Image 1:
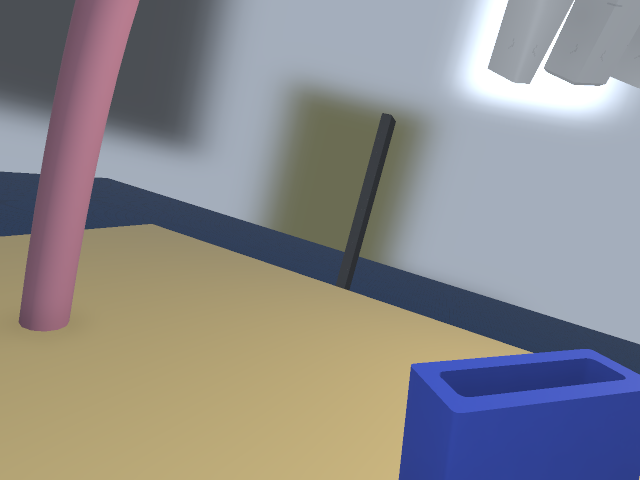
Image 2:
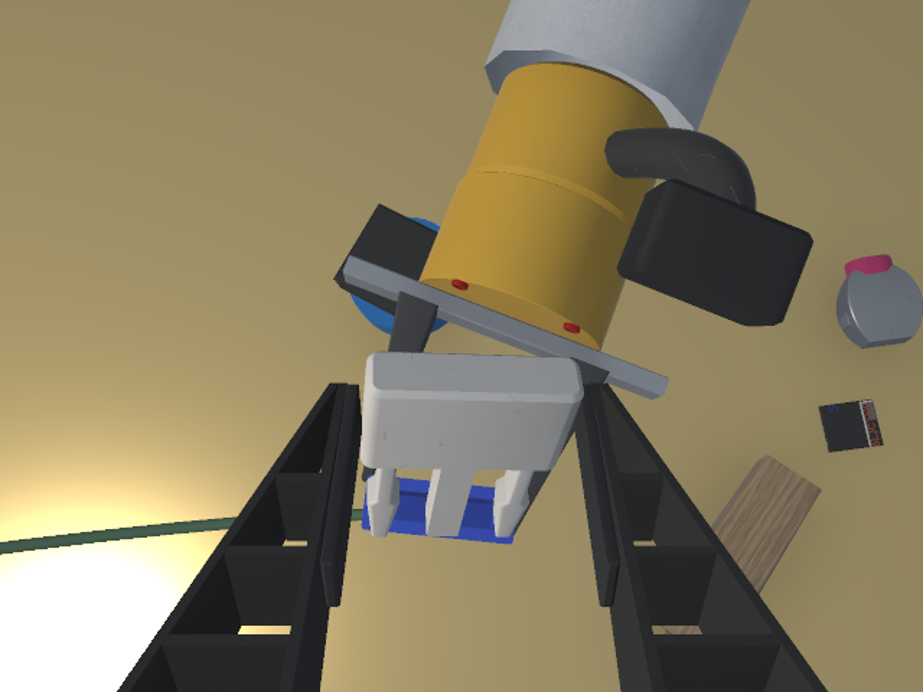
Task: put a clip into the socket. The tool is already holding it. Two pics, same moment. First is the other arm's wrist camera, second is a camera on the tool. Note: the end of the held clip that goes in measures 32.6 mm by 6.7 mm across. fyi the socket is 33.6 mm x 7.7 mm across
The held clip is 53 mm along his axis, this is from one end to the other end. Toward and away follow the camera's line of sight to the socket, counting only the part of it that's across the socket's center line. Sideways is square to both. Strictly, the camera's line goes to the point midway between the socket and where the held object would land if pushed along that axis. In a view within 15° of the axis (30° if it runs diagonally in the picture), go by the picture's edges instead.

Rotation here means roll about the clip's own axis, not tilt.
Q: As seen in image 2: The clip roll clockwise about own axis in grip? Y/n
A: No
